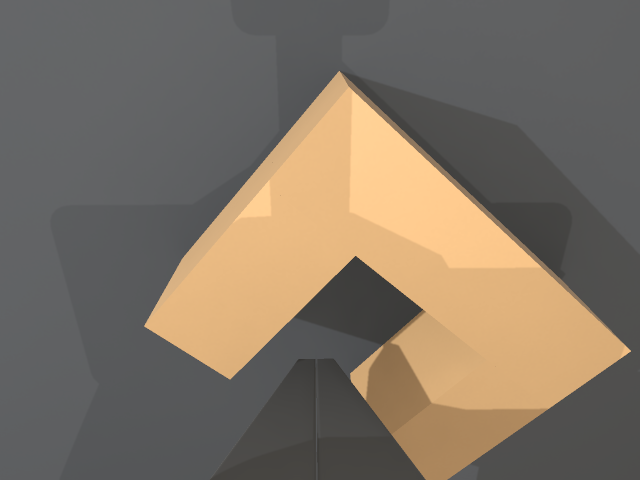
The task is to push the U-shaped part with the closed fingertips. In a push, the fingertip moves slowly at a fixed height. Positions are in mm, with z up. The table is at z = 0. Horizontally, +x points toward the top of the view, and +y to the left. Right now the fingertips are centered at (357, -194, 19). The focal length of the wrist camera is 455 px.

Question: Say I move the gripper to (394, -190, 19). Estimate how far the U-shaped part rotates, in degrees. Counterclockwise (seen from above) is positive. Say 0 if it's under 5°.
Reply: -23

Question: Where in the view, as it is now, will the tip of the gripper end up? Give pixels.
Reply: (298, 238)

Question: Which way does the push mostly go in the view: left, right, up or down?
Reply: up

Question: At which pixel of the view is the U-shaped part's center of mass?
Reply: (397, 286)

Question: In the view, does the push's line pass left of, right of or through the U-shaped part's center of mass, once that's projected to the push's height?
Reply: Left of it

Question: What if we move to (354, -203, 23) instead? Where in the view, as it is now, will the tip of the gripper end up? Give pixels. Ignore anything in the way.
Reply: (350, 392)

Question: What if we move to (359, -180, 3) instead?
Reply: (265, 327)
